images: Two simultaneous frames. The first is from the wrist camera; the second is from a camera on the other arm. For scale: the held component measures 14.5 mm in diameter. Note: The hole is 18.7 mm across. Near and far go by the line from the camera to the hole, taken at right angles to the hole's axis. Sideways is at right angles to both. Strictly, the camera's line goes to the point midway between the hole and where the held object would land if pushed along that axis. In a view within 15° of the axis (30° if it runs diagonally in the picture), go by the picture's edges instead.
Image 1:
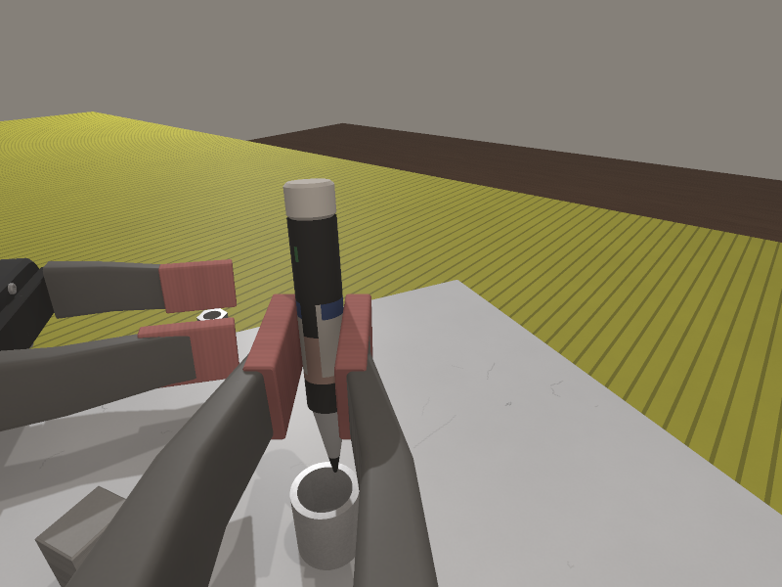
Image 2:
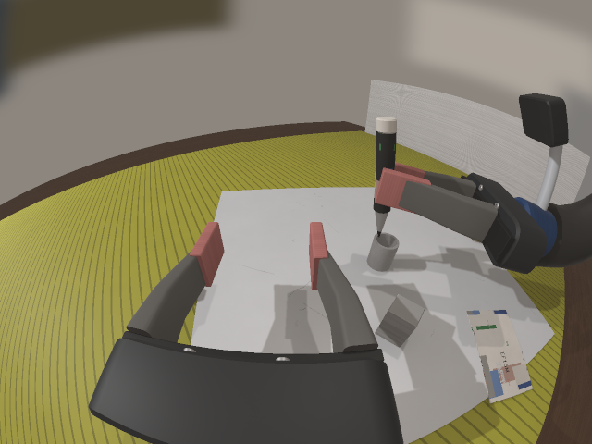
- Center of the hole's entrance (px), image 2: [386, 240]

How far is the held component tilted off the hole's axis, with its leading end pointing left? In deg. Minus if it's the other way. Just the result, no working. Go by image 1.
0

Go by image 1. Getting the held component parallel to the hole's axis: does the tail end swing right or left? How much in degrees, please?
0°

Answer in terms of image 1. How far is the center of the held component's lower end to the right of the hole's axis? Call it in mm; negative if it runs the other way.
+4
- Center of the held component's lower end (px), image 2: [378, 236]
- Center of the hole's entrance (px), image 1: [325, 488]
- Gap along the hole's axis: 0 mm
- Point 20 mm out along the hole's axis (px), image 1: [320, 445]
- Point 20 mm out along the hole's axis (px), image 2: [392, 221]
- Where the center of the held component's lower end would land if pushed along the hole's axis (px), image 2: [378, 237]
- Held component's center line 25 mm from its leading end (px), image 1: [329, 410]
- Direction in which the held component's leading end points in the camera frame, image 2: [0.11, 0.83, 0.55]

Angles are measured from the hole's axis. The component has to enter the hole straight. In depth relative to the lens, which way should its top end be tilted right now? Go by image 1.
Toward the lens

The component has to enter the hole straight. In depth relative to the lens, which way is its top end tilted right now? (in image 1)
Away from the lens
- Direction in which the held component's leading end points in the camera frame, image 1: [0.04, 0.94, 0.34]
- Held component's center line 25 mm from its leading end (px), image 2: [381, 212]

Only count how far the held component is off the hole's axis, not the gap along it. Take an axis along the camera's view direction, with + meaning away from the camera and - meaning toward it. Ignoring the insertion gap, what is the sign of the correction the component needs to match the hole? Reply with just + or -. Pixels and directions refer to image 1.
-
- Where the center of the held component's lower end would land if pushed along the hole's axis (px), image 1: [335, 471]
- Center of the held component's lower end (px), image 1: [335, 471]

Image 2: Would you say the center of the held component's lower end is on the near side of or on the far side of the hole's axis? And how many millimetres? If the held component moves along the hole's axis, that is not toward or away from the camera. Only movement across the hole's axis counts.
1 mm to the far side
